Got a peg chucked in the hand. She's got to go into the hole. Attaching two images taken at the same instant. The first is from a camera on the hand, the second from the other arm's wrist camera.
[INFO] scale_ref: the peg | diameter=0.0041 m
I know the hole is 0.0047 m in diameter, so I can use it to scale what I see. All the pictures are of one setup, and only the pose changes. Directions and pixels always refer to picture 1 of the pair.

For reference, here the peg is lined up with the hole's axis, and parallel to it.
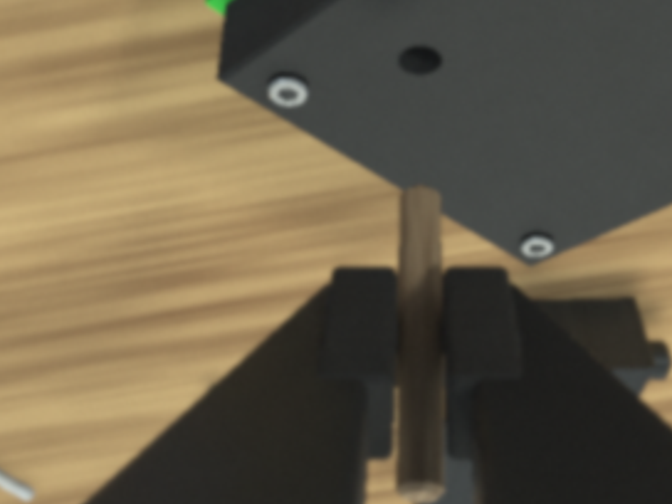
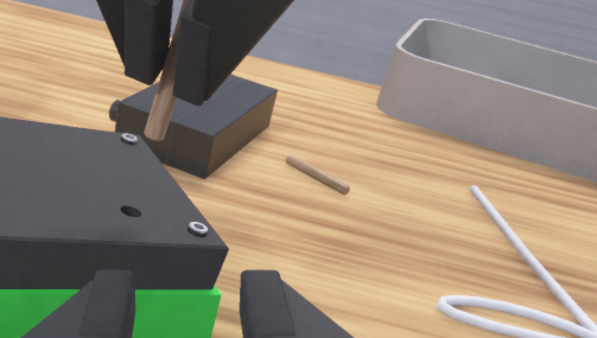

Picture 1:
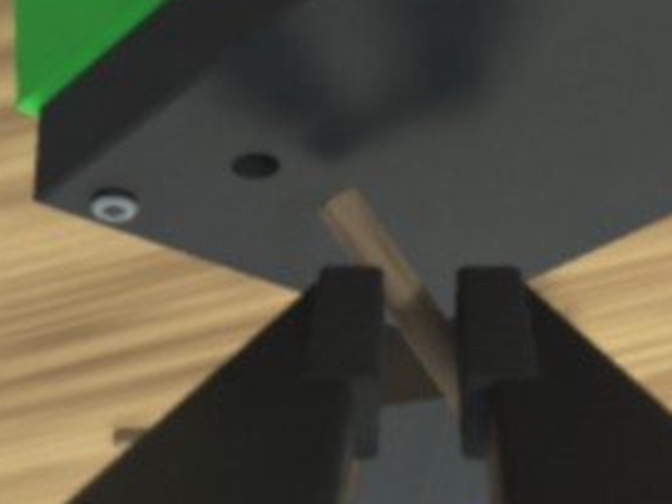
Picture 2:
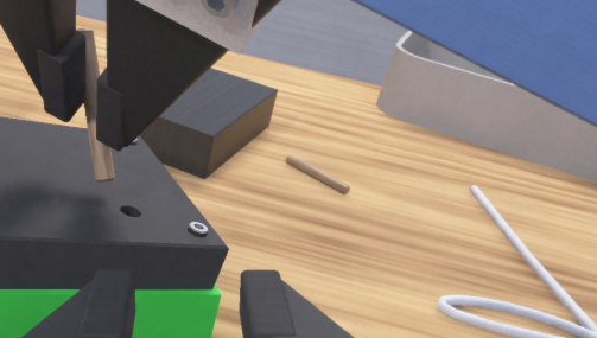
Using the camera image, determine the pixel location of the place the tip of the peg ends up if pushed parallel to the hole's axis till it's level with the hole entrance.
[332, 162]
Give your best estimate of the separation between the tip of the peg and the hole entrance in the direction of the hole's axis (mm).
3.7 mm

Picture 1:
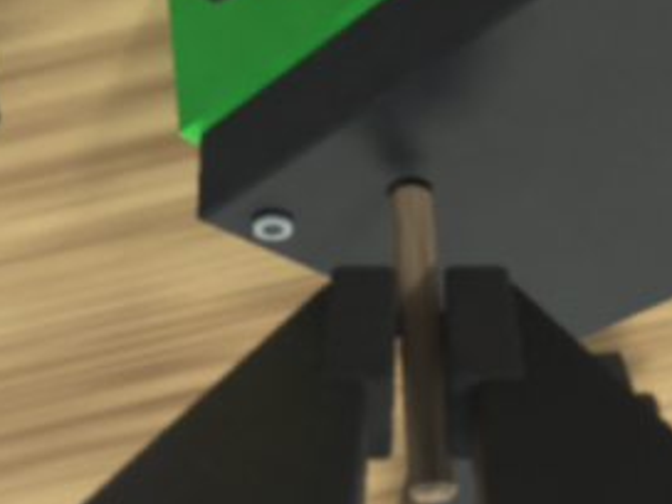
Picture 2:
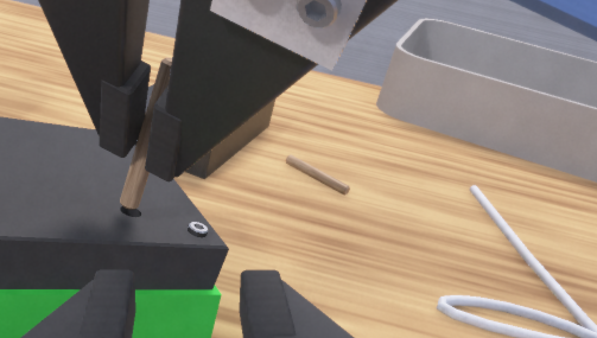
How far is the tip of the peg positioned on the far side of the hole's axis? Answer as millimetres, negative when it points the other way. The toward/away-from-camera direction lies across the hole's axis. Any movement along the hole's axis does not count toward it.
-3.2
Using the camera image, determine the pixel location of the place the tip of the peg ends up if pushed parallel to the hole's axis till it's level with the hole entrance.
[408, 171]
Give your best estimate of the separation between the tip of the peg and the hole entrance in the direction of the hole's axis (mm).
2.6 mm

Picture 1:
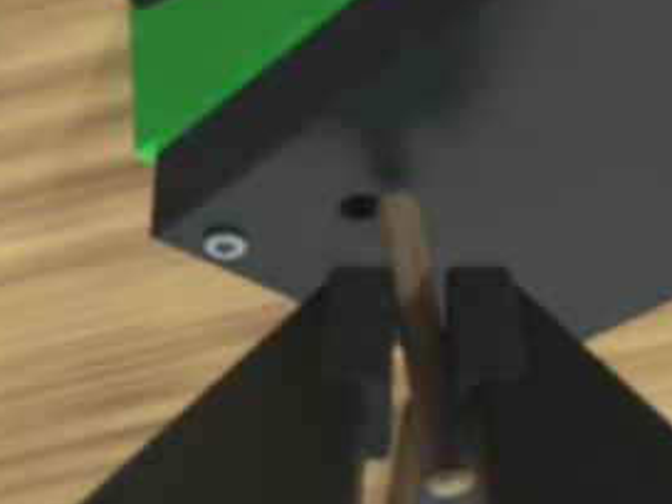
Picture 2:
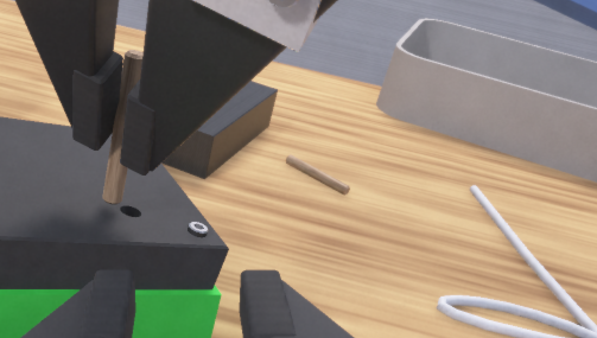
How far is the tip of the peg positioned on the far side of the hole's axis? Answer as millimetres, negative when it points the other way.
-3.2
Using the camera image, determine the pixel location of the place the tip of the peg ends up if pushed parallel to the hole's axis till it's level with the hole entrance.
[394, 185]
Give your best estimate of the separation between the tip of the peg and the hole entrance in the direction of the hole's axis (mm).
2.1 mm

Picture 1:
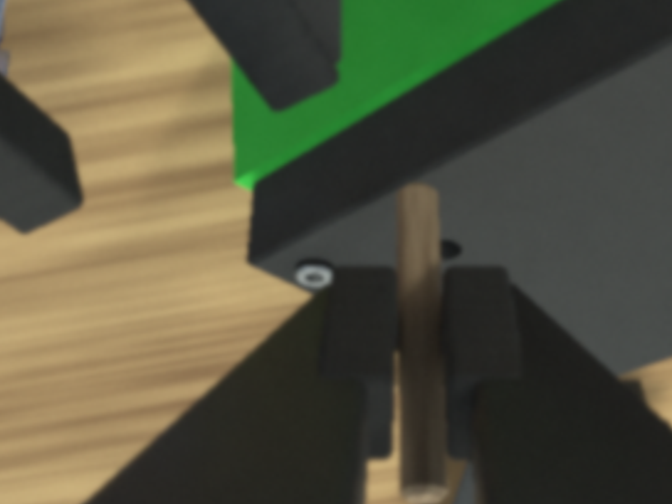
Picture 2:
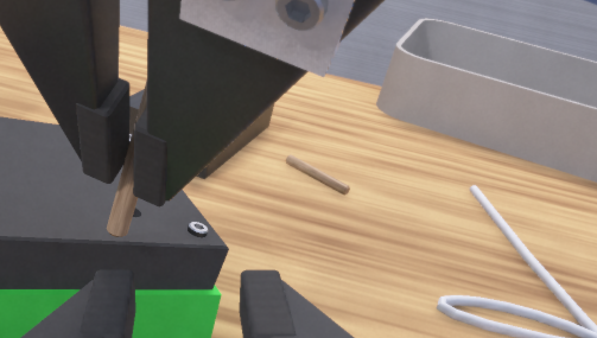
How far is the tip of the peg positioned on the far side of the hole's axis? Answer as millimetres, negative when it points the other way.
-15.2
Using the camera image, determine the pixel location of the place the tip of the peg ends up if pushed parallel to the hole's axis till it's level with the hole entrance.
[417, 171]
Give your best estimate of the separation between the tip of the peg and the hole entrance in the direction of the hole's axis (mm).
2.3 mm

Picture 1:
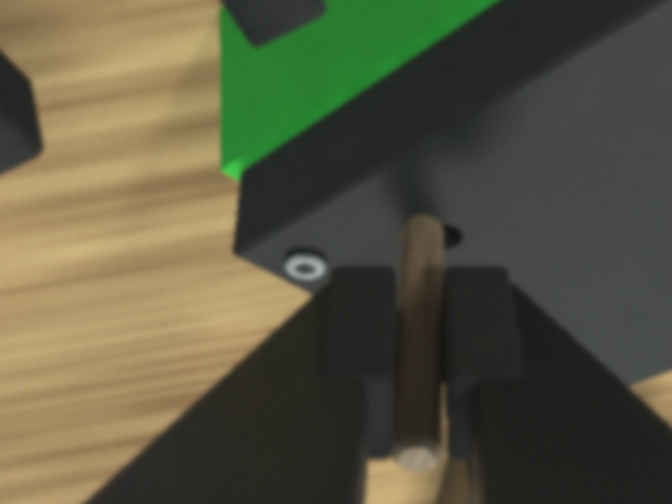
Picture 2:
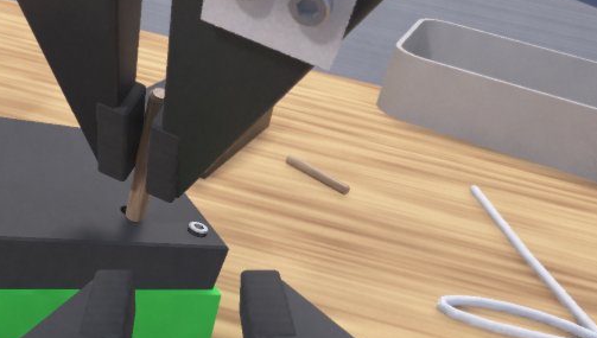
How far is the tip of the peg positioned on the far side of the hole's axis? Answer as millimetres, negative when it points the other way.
-2.5
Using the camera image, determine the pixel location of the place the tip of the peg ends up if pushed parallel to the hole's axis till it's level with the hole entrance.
[422, 223]
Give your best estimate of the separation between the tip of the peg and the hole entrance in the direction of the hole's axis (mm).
0.6 mm
